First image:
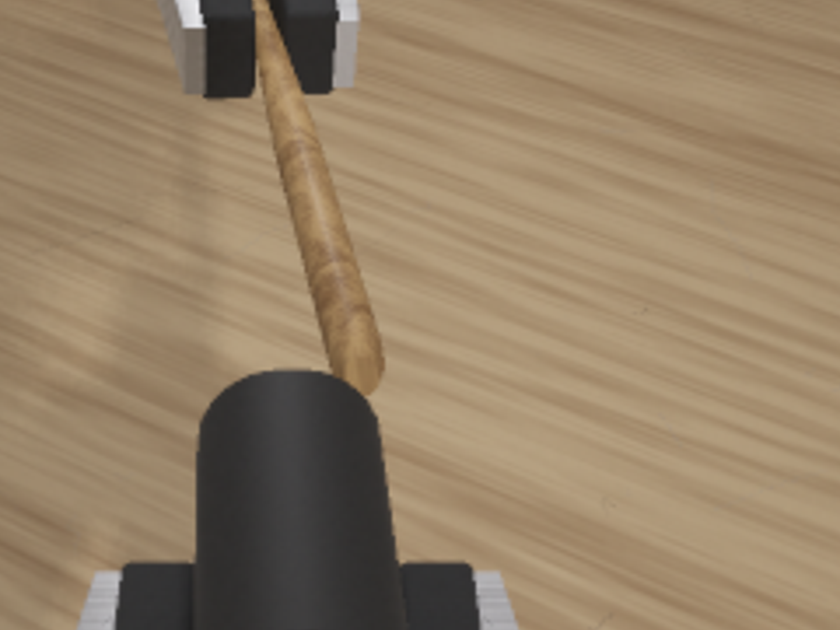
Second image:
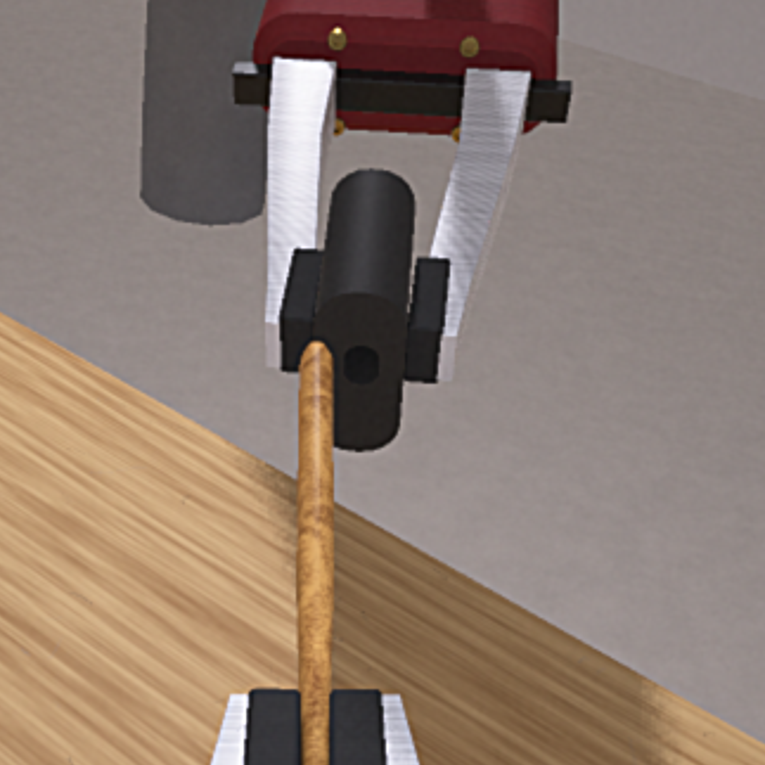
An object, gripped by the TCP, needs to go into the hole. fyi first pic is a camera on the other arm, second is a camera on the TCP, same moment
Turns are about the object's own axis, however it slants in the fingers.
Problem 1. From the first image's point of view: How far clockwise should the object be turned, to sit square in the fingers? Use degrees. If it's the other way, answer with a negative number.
+10
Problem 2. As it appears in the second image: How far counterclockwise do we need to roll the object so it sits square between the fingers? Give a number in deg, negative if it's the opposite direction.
+10
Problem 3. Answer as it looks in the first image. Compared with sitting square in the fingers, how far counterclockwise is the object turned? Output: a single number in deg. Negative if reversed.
+10
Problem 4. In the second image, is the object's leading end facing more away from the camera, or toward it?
Away
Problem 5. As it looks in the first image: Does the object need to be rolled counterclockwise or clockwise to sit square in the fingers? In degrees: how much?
Clockwise, 10°
